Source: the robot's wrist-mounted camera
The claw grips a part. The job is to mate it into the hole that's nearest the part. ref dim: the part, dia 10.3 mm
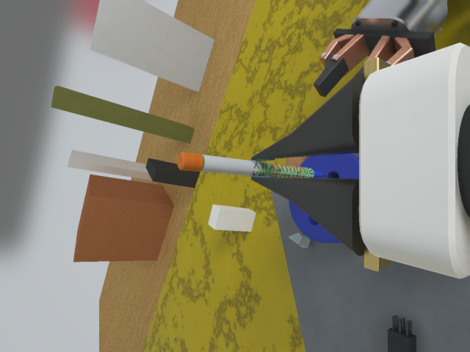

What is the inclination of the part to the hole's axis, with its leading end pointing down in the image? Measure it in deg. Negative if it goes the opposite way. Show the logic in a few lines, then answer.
Leading end at (325, 175)
50 mm back along its center line: (284, 171)
If it were straight, that would be at (284, 164)
The difference has a component of 6.9 px down in the image
At about 1.31 px/mm, that's 6.9 / 1.31 = 5.3 mm
Its back end leans asin(5.3 / 50) = 6° that way, so its leading end points up in the image
Answer: -6
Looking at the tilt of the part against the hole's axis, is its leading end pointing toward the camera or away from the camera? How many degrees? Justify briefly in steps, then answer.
If it were straight, the part would be seen about 37° from end-on
It's seen about 36° from end-on
Its back end leans 37 - 36 = 1° toward the camera, so its leading end points away from the camera
Answer: Away, 1°
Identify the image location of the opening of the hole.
(332, 177)
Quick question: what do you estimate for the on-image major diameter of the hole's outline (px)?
14 px
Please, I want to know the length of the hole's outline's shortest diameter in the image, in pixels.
12 px
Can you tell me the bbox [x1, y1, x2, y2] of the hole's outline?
[326, 171, 339, 184]
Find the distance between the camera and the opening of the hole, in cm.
23.3 cm
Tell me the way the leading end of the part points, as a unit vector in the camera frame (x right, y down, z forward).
[0.83, 0.07, 0.55]
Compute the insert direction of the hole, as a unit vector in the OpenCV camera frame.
[0.82, 0.17, 0.54]
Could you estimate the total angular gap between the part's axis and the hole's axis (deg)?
6°
